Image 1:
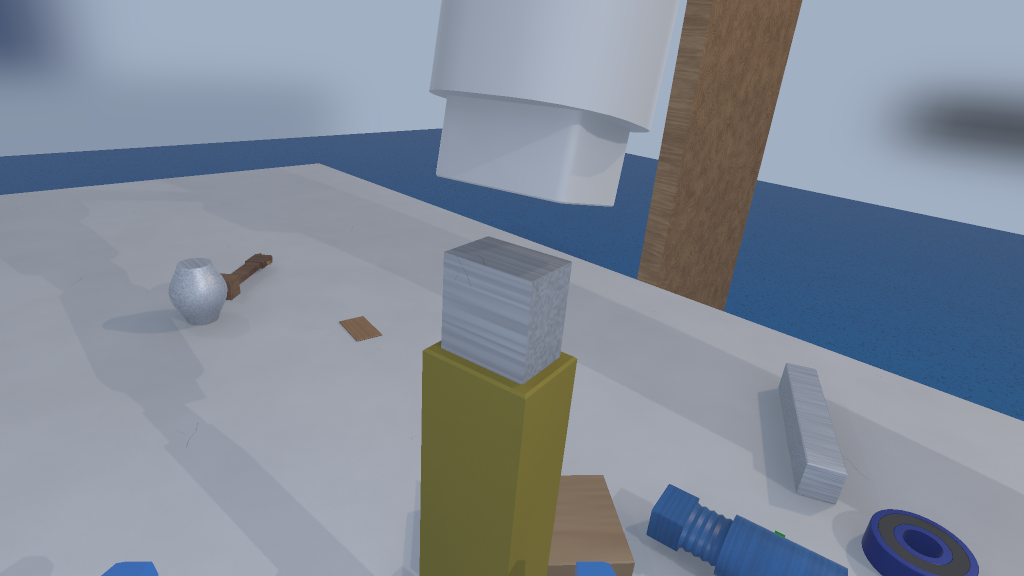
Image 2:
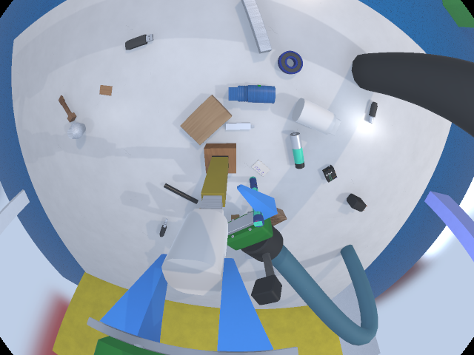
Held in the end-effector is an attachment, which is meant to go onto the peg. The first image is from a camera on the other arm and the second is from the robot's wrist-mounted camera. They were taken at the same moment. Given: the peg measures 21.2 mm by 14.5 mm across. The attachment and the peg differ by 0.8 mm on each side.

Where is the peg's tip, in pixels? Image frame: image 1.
[508, 256]
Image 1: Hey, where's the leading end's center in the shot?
[525, 191]
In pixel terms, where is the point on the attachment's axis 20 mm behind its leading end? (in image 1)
[544, 85]
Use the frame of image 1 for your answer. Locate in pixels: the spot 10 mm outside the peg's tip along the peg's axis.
[511, 208]
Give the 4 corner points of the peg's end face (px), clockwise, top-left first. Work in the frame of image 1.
[443, 251], [488, 236], [572, 261], [532, 281]
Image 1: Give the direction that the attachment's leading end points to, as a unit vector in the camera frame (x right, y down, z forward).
[-0.17, 0.96, 0.23]
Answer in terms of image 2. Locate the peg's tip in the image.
[210, 213]
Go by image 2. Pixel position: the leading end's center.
[209, 218]
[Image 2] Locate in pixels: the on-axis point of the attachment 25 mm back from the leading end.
[204, 233]
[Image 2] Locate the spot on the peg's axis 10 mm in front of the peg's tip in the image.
[209, 219]
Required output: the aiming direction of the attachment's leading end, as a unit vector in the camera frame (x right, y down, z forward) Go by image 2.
[0.02, -0.32, 0.95]
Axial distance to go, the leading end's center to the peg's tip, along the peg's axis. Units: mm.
12.6 mm
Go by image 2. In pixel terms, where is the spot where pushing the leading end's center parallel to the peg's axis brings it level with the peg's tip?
[210, 210]
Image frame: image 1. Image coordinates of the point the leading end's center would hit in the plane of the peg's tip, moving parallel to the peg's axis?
[520, 252]
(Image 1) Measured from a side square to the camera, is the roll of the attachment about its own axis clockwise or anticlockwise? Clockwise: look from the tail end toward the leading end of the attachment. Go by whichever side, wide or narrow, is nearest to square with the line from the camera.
Clockwise
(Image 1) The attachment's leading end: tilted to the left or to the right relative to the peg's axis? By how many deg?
5.5 degrees left
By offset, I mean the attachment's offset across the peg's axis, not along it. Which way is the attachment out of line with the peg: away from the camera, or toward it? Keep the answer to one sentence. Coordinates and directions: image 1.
It is out of line away from the camera.
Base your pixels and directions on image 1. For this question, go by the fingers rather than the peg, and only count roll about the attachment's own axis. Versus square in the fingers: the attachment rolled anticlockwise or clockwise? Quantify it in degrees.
0.1 degrees clockwise
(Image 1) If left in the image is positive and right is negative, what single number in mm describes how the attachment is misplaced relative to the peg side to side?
-2.4 mm
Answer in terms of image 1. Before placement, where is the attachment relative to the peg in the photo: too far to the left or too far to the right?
It's too far to the right.
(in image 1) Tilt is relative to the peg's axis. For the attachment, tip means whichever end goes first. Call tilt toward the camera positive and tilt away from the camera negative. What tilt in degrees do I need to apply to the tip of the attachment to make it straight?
-10.4°
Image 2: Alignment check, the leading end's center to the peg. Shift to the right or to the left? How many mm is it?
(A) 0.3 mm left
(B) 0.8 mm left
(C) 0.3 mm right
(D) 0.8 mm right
D
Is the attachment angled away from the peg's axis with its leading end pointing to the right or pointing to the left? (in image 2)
Right
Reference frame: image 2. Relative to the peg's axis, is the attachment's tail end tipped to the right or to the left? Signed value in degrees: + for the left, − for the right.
3.6
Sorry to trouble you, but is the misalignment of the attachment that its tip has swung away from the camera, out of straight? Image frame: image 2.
Yes
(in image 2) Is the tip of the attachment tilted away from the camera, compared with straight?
Yes
